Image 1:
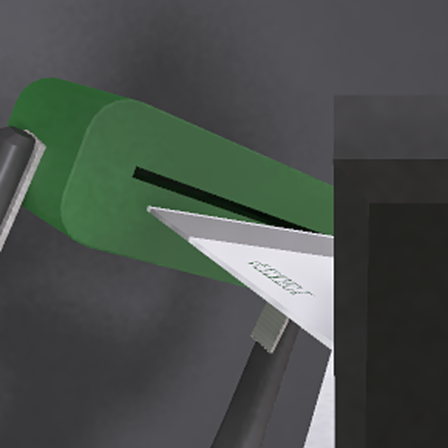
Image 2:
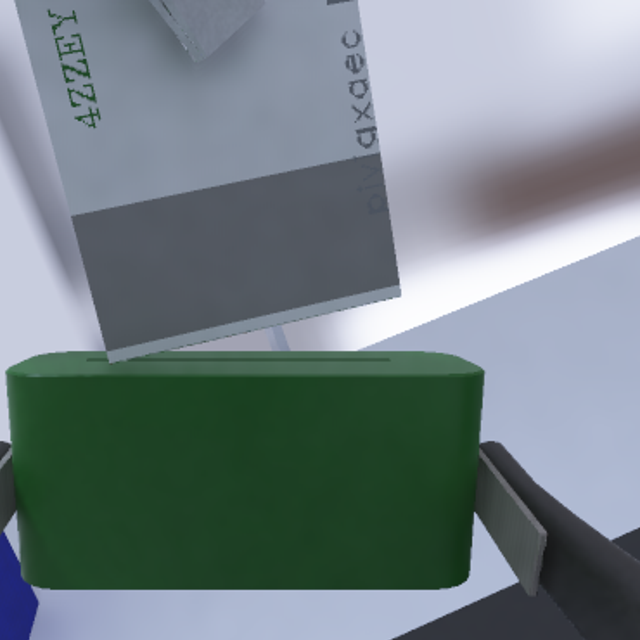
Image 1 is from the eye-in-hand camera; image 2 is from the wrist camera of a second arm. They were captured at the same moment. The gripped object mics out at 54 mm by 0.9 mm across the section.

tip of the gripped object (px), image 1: (266, 227)
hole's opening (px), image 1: (241, 209)
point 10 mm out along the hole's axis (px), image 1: (268, 221)
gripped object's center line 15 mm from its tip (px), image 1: (297, 244)
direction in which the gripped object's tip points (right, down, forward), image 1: [-0.51, -0.26, 0.82]
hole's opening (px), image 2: (238, 359)
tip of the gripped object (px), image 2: (258, 329)
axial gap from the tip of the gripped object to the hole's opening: 5.7 mm
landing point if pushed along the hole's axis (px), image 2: (258, 361)
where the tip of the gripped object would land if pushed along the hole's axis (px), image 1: (251, 220)

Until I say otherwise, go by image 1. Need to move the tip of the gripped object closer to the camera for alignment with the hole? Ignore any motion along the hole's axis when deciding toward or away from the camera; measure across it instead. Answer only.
yes

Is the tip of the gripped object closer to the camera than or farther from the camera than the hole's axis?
farther

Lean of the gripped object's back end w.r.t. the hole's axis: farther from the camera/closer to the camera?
closer

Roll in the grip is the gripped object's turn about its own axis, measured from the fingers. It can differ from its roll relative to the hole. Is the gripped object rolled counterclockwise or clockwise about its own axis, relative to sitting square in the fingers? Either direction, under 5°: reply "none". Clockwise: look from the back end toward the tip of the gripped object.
clockwise

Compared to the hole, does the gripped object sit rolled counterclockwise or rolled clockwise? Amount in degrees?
10° counterclockwise

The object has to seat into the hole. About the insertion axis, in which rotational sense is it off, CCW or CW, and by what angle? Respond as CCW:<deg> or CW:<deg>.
CCW:10

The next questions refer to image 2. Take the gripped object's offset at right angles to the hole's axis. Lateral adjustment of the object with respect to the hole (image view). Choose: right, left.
Left

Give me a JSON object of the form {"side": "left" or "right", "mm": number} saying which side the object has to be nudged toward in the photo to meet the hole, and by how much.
{"side": "left", "mm": 3.7}

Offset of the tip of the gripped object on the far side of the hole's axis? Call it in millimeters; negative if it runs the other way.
-1.6

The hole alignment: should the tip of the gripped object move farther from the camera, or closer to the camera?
farther
